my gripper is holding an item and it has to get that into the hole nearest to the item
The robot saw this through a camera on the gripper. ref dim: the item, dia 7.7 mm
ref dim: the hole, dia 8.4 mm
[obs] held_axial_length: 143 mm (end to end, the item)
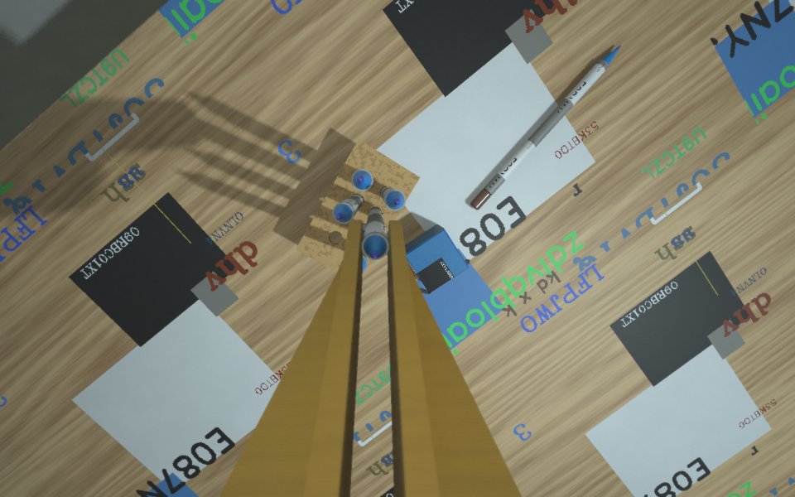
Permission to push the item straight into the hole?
Yes. It's lined up and straight, so push it straight in.

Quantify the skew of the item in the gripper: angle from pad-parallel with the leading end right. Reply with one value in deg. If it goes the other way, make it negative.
0

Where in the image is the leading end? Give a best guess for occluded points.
(375, 212)

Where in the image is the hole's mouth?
(375, 212)

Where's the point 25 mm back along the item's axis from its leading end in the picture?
(375, 215)

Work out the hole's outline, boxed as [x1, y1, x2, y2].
[369, 205, 382, 218]

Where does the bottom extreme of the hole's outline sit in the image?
(375, 218)

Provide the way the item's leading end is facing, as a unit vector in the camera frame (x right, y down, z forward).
[-0.06, -0.17, 0.98]

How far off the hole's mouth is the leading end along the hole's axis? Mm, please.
Hard to tell from nearly end-on: roughly 0 to 14 mm. A look from the side would settle it.

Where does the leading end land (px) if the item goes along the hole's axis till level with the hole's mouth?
(375, 212)
